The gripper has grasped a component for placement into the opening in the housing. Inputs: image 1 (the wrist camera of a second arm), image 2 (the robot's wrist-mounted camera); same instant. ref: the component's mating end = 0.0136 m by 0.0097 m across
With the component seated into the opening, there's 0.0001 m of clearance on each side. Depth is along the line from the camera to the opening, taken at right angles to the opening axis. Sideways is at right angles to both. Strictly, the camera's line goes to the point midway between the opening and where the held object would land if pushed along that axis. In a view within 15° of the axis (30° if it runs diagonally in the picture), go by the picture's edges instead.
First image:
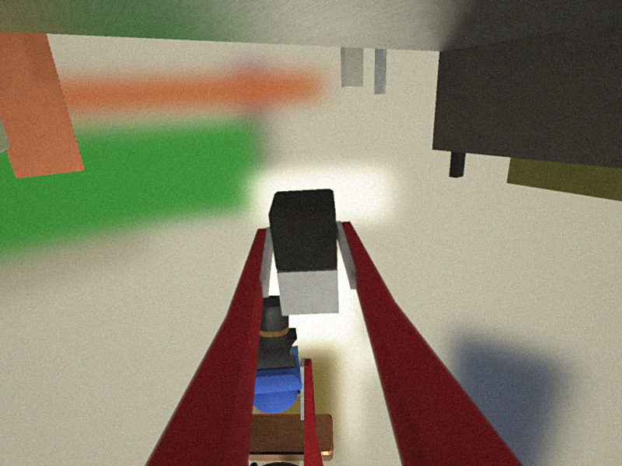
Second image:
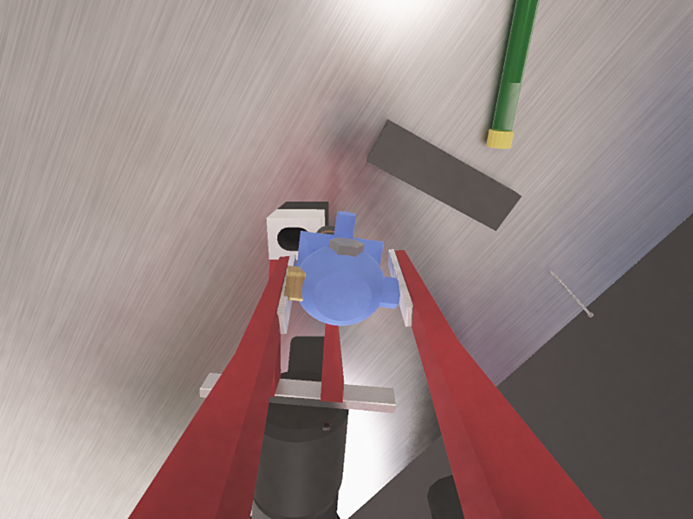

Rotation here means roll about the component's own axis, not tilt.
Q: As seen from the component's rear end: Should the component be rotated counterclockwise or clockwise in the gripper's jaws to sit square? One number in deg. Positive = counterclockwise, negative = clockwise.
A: 11
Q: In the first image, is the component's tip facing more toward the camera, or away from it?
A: toward
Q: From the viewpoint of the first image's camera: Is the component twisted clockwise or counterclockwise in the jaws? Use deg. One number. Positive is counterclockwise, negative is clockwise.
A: 11
